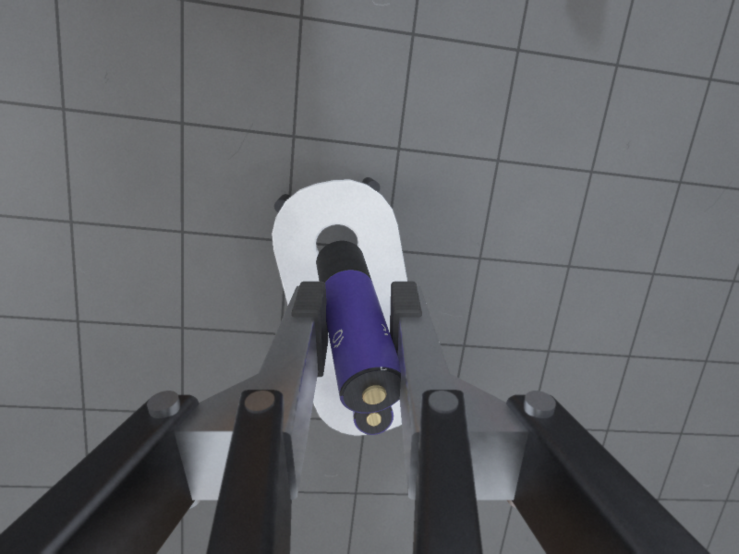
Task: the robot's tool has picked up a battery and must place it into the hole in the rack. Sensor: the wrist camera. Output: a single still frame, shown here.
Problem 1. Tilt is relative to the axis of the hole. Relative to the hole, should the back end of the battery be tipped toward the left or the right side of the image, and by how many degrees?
Toward the left side, 6 degrees
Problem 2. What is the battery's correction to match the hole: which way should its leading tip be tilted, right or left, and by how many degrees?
Right, 6 degrees
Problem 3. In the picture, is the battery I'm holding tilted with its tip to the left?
Yes
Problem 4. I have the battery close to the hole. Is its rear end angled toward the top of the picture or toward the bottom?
Bottom
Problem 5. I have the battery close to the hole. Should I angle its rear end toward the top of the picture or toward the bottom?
Top
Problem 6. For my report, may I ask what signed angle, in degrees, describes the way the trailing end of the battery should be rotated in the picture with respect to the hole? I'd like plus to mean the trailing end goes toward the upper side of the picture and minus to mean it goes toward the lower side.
+20°
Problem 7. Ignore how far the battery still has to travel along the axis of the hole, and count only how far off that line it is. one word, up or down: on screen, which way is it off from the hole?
up
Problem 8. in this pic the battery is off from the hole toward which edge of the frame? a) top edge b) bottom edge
a
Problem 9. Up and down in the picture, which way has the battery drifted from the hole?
Up
